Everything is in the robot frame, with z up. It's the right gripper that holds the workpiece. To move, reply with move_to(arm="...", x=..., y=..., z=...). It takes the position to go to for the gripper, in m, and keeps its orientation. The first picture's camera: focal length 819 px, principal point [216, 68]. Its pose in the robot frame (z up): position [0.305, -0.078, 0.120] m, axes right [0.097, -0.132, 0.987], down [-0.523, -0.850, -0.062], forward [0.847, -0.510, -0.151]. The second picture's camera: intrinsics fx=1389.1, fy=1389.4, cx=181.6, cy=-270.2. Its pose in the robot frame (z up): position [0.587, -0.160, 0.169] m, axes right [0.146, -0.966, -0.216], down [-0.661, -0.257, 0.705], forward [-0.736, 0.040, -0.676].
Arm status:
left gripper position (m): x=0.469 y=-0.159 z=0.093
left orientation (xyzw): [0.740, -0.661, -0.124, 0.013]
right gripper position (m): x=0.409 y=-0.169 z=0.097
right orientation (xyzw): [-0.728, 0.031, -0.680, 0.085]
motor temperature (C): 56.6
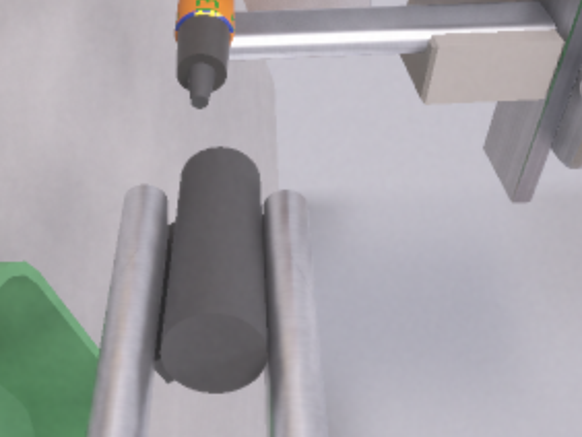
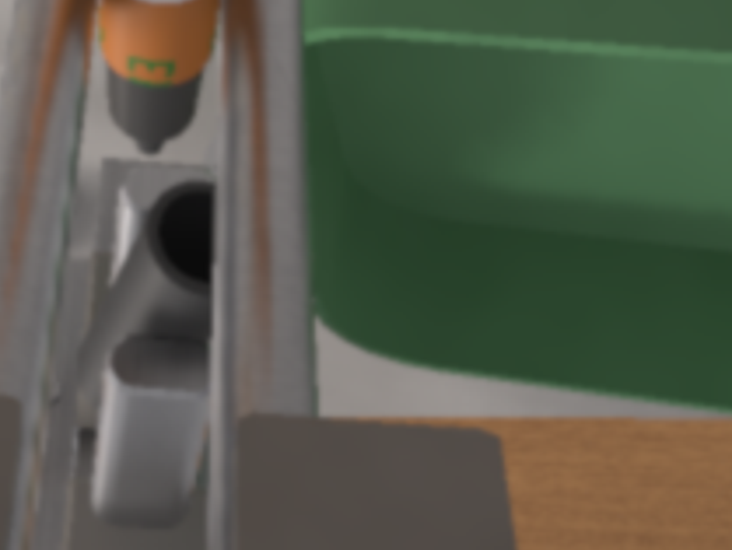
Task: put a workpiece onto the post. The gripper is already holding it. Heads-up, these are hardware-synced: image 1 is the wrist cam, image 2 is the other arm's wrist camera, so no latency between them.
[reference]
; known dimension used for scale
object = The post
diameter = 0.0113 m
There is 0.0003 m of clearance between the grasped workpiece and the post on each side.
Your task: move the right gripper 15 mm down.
move_to(arm="right", x=0.409, y=-0.169, z=0.082)
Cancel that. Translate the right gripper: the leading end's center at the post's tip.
move_to(arm="right", x=0.421, y=-0.159, z=0.093)
